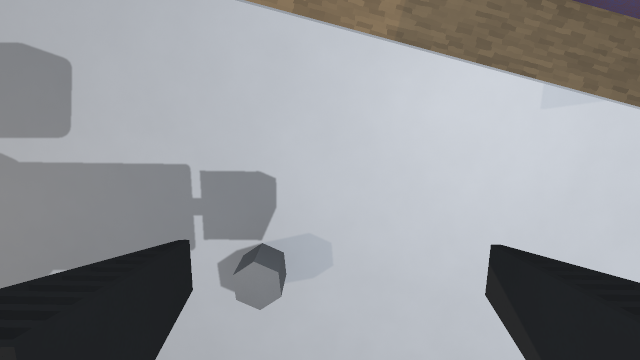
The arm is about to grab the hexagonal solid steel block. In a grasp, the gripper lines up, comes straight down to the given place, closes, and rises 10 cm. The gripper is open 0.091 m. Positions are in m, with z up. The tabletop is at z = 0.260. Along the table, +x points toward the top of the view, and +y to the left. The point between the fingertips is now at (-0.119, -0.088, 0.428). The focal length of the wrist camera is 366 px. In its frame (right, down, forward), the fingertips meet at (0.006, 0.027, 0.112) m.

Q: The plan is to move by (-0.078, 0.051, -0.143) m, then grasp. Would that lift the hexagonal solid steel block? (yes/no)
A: yes
